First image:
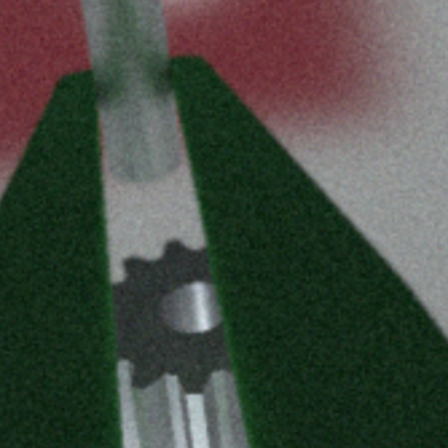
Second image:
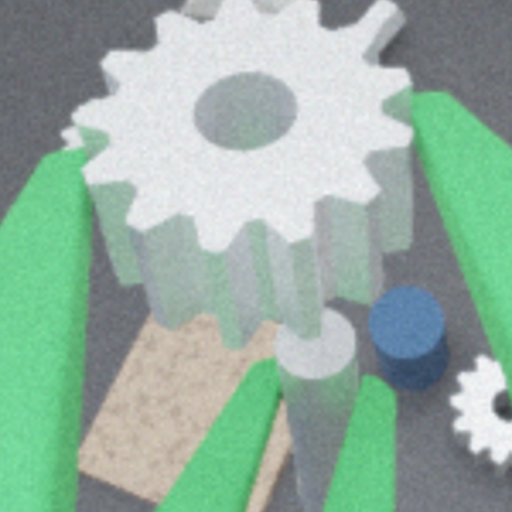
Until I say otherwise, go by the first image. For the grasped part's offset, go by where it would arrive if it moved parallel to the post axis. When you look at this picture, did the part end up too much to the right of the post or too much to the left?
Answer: right
